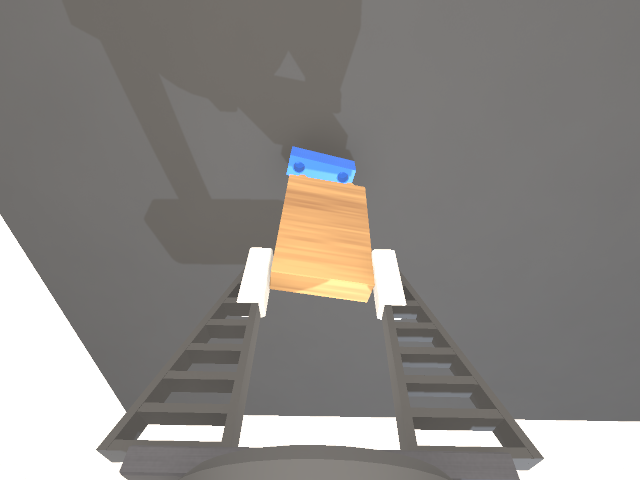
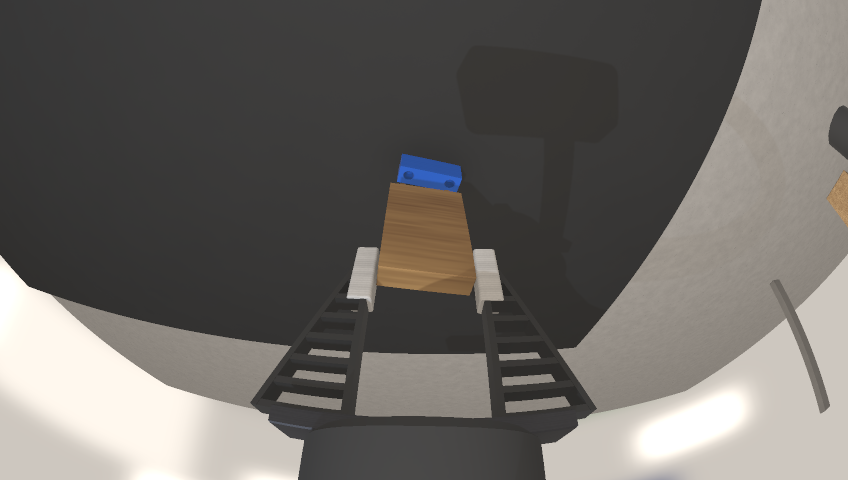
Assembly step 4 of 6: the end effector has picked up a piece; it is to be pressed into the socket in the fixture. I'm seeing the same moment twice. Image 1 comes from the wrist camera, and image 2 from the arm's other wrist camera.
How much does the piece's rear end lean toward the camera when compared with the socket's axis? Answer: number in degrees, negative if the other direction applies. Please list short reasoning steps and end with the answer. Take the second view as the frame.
If it were straight, the piece would be seen about 38° from end-on
It's seen about 30° from end-on
Its rear end leans 38 - 30 = 8° toward the camera, so its leading end points away from the camera
So: 8

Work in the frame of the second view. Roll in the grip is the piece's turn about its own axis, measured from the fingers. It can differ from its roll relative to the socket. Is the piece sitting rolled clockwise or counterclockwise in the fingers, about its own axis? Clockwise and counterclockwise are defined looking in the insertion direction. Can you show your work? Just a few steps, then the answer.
Across its leading end, its midline runs from (397, 186) to (450, 194)
Square in the fingers, that would run from (397, 190) to (451, 190)
So it's rolled about 10° clockwise
So: clockwise

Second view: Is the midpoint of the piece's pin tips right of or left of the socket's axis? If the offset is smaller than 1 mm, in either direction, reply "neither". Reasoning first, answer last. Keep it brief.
Leading end at (424, 190), socket at (429, 180)
Gap along the axis ≈ 10.6 mm
Pushed straight in, it lands at (424, 179)
Its miss has a component of 4.8 px left
Scale that way ≈ 1.68 px/mm
Offset = 4.8 / 1.68 = 2.9 mm
So: left
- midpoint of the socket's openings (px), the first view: (321, 172)
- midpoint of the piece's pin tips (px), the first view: (326, 182)
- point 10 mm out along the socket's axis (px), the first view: (320, 180)
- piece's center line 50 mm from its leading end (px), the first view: (322, 248)
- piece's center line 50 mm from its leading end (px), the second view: (425, 247)
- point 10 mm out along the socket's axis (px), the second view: (429, 190)
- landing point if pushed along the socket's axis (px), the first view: (326, 173)

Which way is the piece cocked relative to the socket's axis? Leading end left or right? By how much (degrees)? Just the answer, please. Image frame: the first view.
right, 1°
